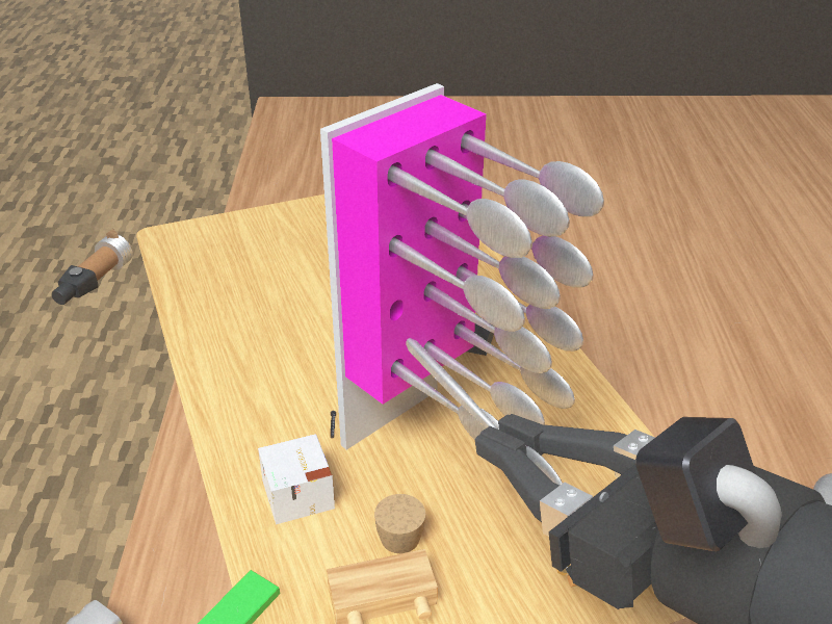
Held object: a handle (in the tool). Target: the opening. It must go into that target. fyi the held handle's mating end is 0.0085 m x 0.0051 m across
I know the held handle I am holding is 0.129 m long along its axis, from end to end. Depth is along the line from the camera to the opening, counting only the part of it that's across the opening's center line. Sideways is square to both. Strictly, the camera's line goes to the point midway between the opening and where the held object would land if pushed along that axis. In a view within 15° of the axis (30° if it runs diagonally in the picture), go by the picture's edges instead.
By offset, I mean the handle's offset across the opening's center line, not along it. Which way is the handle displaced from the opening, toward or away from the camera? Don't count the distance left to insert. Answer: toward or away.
toward
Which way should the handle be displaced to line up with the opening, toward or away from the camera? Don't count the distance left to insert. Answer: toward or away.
away
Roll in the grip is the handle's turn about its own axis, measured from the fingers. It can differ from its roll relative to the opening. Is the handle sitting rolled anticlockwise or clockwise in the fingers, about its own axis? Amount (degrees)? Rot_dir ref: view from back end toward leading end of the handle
Hard to tell from this view: somewhere between 24° clockwise and 5° anticlockwise. I'd look again from closer, or from another side.
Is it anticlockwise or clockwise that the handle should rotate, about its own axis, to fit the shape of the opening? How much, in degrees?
Unclear from this view: somewhere between 14° clockwise and 15° anticlockwise. I'd look again from closer, or from another side.
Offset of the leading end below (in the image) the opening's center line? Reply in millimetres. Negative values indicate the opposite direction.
11.3
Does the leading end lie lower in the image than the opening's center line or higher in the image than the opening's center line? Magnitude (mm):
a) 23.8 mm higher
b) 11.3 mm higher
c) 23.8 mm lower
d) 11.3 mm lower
d
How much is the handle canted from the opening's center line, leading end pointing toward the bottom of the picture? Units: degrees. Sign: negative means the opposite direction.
-11
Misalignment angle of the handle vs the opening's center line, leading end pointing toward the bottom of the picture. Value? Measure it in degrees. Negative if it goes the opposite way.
-11
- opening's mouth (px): [396, 310]
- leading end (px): [408, 341]
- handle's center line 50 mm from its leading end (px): [464, 399]
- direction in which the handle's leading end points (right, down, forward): [-0.61, -0.61, 0.51]
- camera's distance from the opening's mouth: 53.4 cm
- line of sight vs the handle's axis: 60°
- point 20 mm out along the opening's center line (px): [420, 325]
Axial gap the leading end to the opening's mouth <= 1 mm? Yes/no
no
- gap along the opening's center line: 26.1 mm
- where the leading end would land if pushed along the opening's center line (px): [377, 320]
